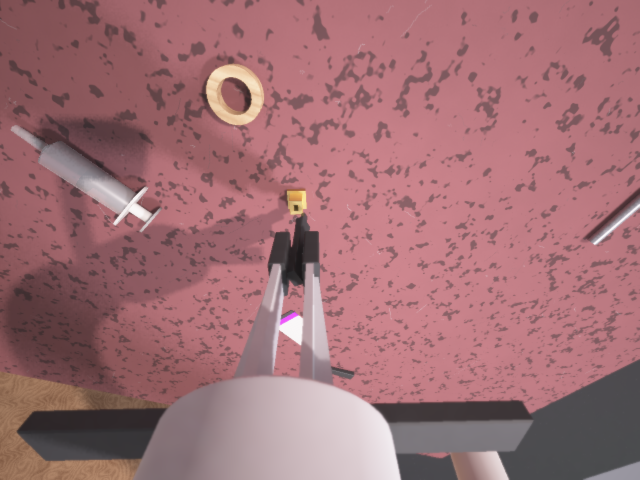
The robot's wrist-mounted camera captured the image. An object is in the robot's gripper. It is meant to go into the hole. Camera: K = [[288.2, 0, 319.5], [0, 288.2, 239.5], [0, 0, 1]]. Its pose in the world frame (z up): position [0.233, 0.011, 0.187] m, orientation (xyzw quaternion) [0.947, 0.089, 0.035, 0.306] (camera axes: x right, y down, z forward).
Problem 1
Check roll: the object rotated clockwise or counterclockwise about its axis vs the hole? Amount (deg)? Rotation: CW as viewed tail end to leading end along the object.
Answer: Unclear from this view: probably between 13 degrees counterclockwise and 56 degrees counterclockwise. I'd look again from closer, or from another side.
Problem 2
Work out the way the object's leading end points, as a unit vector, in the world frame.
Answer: [0.05, 0.04, -1.00]
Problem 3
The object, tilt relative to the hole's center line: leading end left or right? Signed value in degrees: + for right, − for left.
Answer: +3
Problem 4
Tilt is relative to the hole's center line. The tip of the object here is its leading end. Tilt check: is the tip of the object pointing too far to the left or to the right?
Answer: right
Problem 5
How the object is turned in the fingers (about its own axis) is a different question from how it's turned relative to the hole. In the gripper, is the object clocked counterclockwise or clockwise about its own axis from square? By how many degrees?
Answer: Can't tell exactly from this view: probably between 5 degrees clockwise and 38 degrees counterclockwise. A closer look or another angle would help.
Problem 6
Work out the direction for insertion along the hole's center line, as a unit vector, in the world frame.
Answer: [0.00, 0.00, -1.00]
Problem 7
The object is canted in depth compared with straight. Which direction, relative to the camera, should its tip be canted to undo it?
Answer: Away from the camera
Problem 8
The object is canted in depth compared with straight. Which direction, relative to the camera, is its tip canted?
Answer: Toward the camera
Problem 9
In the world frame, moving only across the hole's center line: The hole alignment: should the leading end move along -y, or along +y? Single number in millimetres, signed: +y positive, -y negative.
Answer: +0.9
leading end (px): (304, 214)
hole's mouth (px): (295, 208)
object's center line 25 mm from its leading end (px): (300, 236)
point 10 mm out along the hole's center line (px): (295, 215)
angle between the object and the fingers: 8 degrees
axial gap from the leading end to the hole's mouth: 5.0 mm
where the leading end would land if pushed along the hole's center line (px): (304, 210)
